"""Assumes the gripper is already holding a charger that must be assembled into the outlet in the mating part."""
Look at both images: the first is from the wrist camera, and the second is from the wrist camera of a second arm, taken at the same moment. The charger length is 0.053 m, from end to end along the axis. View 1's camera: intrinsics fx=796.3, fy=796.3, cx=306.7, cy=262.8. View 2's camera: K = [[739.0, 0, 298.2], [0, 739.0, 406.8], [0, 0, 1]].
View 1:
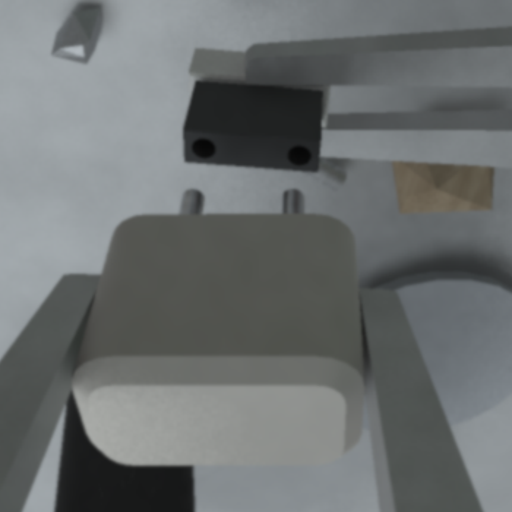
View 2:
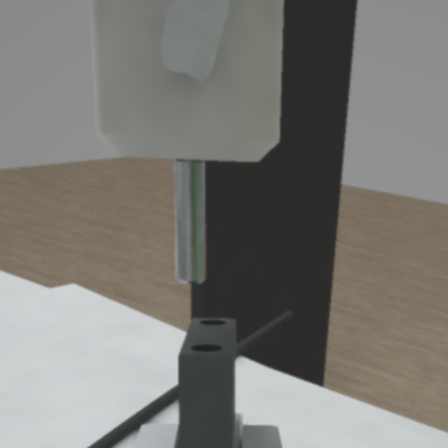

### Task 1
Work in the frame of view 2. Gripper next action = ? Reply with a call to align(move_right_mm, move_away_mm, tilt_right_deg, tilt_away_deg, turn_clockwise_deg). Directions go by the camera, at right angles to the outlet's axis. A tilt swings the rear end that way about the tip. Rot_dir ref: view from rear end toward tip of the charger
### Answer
align(3.1, -0.9, 0, 2, 4)
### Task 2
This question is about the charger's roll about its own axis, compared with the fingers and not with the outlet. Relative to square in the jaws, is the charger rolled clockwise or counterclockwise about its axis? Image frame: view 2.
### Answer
counterclockwise
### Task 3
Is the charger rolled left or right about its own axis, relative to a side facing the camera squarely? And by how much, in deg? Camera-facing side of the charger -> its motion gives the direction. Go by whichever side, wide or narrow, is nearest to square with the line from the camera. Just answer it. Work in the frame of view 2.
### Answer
0°
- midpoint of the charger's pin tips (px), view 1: [243, 196]
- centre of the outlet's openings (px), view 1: [251, 152]
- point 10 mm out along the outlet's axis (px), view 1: [247, 182]
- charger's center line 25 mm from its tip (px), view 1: [234, 287]
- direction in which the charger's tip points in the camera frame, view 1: [0.00, -0.68, 0.73]
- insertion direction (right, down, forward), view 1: [0.03, -0.68, 0.73]
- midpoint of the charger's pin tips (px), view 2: [190, 270]
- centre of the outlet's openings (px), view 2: [209, 334]
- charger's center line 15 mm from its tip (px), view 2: [189, 174]
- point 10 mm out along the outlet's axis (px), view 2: [209, 273]
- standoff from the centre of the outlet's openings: 1.03 cm
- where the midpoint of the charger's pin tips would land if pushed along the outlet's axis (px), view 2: [191, 333]
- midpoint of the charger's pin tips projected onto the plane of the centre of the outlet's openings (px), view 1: [247, 164]
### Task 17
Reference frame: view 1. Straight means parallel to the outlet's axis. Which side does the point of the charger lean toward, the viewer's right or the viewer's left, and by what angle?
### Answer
The viewer's left, 2°
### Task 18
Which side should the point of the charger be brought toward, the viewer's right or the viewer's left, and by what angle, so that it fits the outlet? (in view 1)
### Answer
The viewer's right, 2°
